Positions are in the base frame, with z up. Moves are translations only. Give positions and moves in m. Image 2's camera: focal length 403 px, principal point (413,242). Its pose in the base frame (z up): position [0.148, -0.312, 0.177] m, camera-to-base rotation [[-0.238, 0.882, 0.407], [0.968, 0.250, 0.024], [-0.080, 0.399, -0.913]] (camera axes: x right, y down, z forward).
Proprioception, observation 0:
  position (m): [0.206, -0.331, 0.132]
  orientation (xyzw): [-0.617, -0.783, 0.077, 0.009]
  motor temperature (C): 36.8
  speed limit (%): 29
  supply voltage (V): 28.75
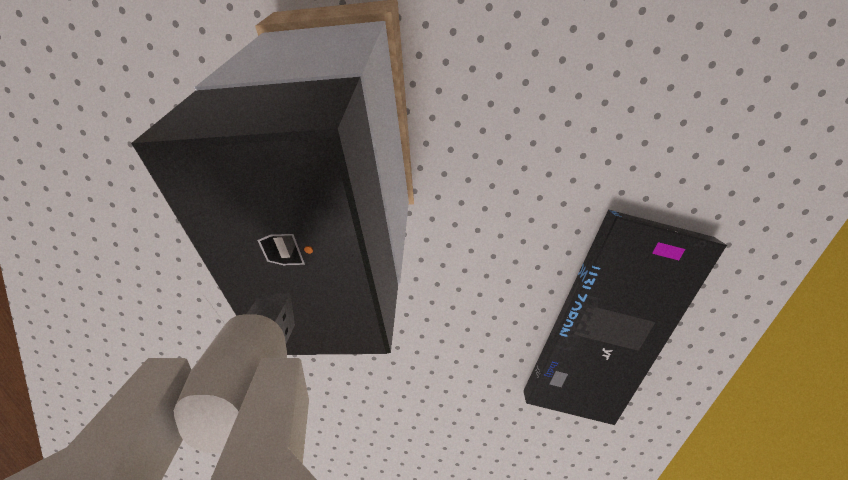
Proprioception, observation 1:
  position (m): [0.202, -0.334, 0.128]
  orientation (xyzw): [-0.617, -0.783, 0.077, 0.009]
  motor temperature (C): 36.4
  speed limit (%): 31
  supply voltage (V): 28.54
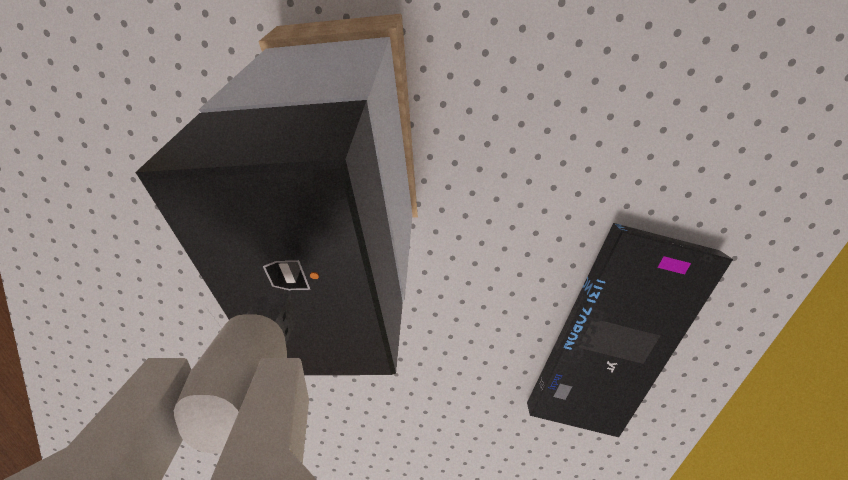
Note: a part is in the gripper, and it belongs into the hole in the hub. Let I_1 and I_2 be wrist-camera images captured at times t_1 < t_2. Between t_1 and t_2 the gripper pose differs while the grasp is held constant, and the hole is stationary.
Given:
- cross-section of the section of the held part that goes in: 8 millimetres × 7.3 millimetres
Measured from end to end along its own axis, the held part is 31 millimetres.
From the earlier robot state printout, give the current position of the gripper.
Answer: [0.202, -0.334, 0.128]
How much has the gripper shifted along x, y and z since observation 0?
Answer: [-0.004, -0.003, -0.004]
